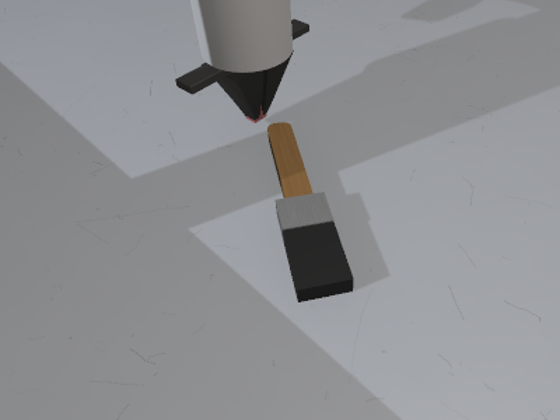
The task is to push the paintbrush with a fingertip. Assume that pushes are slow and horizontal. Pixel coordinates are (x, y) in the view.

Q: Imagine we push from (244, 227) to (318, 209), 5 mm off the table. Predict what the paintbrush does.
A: It slides, and turns counterclockwise by about 25° (seen from above).
